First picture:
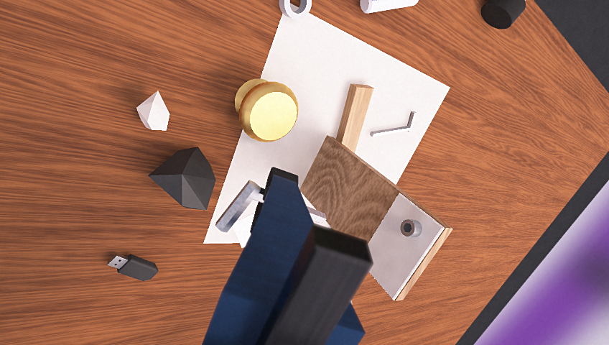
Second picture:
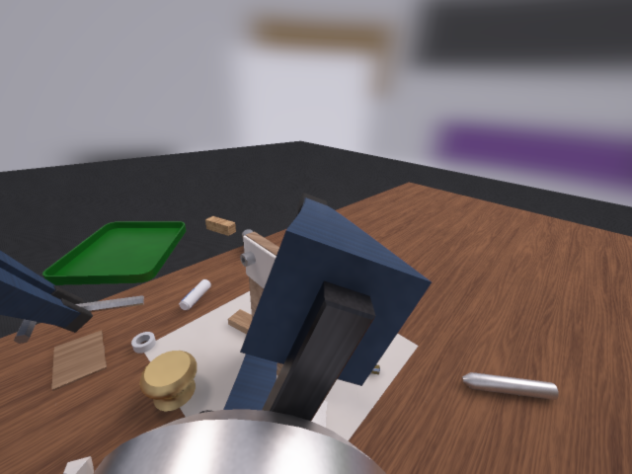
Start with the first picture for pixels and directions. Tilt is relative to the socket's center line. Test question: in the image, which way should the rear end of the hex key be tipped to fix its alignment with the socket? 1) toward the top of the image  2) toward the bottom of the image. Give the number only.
2
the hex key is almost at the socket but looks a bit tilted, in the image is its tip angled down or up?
its tip is angled down.
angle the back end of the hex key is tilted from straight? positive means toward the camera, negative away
+16°
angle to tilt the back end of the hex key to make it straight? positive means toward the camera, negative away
-16°
